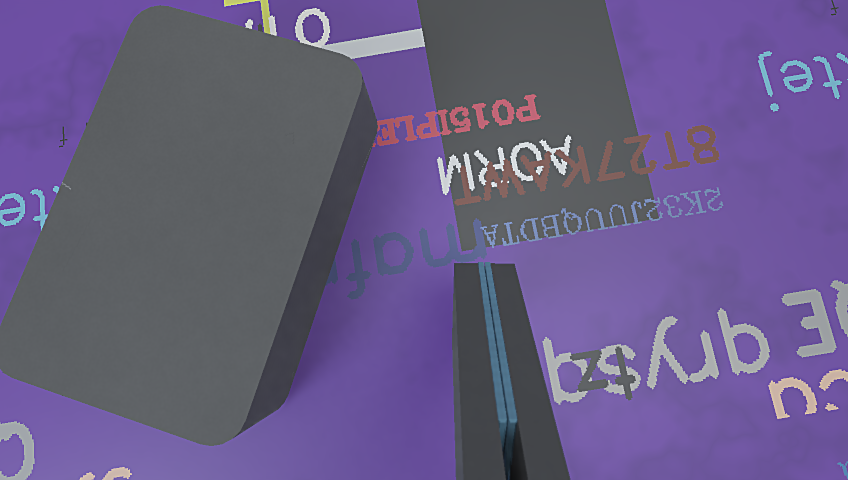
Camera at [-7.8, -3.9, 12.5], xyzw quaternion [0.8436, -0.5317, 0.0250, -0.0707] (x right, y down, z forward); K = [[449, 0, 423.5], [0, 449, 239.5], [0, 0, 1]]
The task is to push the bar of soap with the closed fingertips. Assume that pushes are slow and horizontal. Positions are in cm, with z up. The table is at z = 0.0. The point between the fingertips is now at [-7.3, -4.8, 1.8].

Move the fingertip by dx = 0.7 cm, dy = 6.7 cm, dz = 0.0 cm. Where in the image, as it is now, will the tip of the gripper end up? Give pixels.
[250, 161]

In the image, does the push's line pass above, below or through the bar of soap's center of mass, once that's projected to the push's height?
Above it

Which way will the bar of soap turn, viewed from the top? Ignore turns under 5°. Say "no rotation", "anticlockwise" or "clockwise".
anticlockwise
